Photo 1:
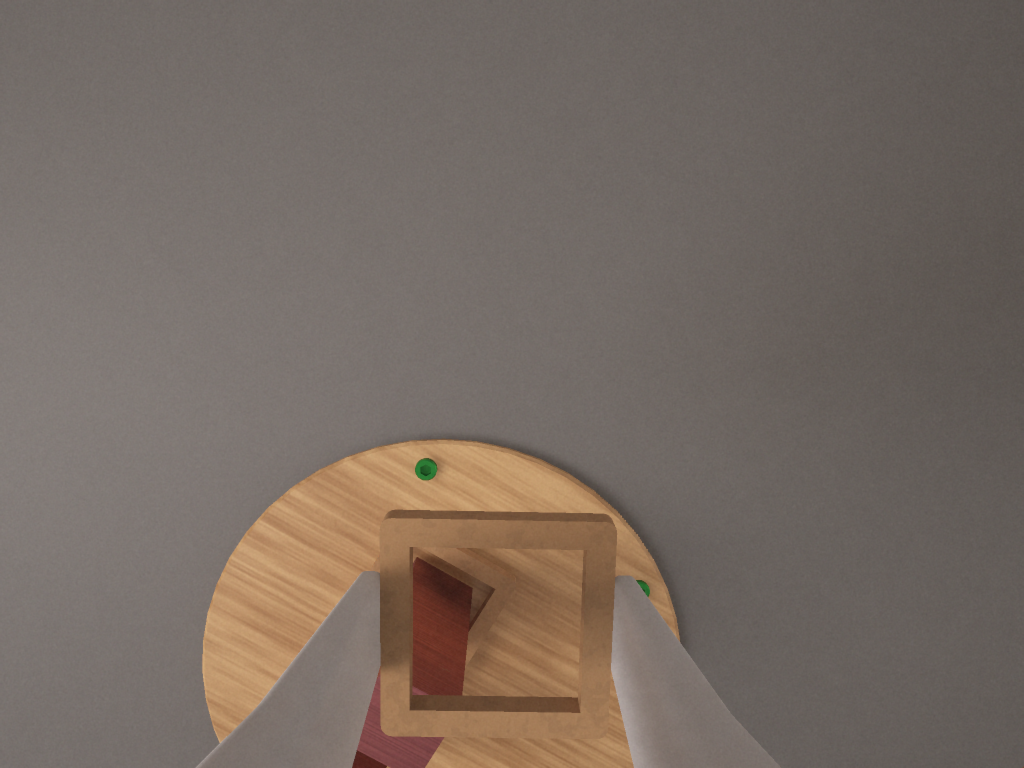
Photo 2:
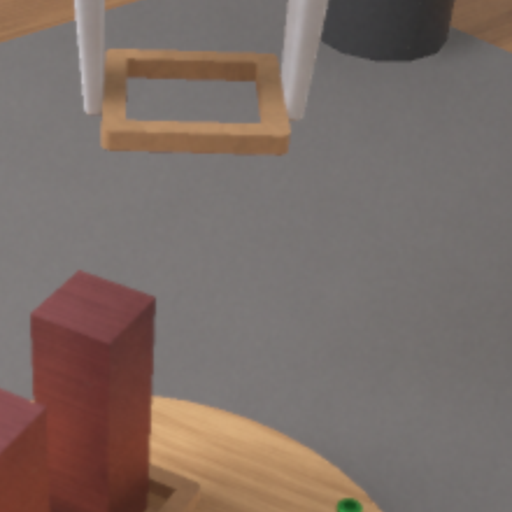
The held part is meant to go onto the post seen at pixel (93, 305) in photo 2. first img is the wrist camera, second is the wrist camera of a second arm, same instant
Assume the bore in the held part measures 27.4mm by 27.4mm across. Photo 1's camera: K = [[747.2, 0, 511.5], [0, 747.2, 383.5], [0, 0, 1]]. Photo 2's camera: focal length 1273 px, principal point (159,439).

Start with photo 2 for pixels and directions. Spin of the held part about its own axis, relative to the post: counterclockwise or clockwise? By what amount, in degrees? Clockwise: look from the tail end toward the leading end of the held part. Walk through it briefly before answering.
Across its leading end, its midline runs from (103,107) to (281,112)
Matched to the post, that would run from (116,87) to (273,133)
So it's rolled about 30° counterclockwise
=> counterclockwise, 30 degrees

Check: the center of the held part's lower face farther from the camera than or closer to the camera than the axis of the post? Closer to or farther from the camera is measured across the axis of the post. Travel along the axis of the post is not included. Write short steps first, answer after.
Photo 2: leading end at (192,109), post at (93,305)
Photo 1: leading end at (496,618), post at (399,726)
Let g be the gap along the axis, d the offset away from photo 2's camera, and s the offset to the right in photo 2
s ≈ 18.7 mm
In photo 2 it looks 40.0 mm out along the axis: 0.81 g + 0.58 d - 0.03 s = 40.0
In photo 1 it looks -18.4 mm out along the axis: 0.56 g - 0.81 d - 0.16 s = -18.4
Solving: g = 24.4 mm, d = 35.9 mm
=> farther

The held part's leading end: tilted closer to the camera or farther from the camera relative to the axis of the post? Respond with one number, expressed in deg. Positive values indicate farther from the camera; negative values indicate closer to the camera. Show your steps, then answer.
Leading end at (192,109)
10 mm back along its center line: (195,63)
If it were straight, that would be at (195,63)
The difference has a component of 0.0 px closer to the camera
At about 2.2 px/mm, that's 0.0 / 2.2 = 0.0 mm
Its tail end leans asin(0.0 / 10) = 0° that way
=> 0
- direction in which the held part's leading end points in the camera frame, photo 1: [-0.01, -0.16, 0.99]
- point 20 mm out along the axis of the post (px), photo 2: (93,217)
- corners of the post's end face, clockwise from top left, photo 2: (29,313), (79,269), (156,297), (109,343)
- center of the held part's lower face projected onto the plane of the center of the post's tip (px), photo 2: (187,212)
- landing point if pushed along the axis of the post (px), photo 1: (498,560)
